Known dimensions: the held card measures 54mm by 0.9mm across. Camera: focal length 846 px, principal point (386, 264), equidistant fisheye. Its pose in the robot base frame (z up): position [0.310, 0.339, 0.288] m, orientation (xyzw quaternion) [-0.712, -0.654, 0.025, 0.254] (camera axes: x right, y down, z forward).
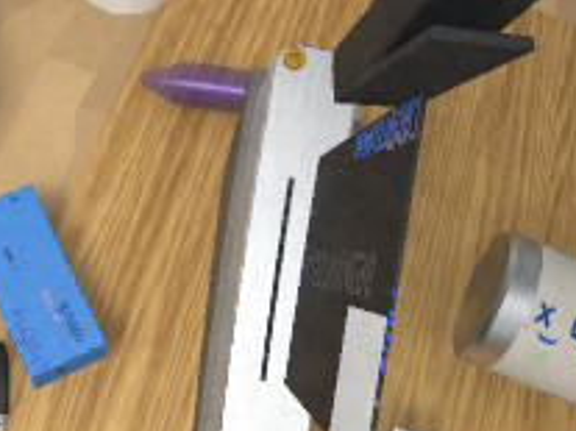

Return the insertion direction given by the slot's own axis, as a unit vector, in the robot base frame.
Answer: [-0.35, 0.06, -0.94]
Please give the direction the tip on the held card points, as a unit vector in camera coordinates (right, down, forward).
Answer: [-0.24, -0.01, 0.97]
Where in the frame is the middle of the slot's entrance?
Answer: (276, 278)
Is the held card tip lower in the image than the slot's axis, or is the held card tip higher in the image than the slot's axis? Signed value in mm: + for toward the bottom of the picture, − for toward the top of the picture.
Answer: -0.9
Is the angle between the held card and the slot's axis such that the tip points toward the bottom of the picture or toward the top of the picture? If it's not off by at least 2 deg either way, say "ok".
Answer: up
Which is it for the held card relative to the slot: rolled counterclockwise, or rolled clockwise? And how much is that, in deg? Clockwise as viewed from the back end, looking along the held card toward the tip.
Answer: 0 deg
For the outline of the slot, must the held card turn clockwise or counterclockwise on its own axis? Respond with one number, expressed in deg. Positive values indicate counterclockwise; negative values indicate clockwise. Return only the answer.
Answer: 0
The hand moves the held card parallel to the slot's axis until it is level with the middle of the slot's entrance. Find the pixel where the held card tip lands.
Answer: (285, 275)
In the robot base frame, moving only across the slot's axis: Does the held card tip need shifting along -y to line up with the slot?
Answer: yes
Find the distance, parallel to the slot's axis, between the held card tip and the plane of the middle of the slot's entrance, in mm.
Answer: Hard to tell from nearly end-on: about 11 to 35 mm. A side view would settle it.
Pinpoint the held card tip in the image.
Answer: (302, 270)
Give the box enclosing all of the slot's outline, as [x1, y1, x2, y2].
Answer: [260, 180, 294, 377]
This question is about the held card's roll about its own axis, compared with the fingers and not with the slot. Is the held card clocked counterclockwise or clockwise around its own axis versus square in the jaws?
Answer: clockwise
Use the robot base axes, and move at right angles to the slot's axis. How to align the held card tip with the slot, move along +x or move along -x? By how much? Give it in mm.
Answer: +x, 0.7 mm
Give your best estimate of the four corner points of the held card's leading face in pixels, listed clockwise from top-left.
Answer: (317, 163), (321, 163), (288, 378), (284, 378)
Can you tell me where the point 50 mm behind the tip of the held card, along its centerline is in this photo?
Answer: (344, 276)
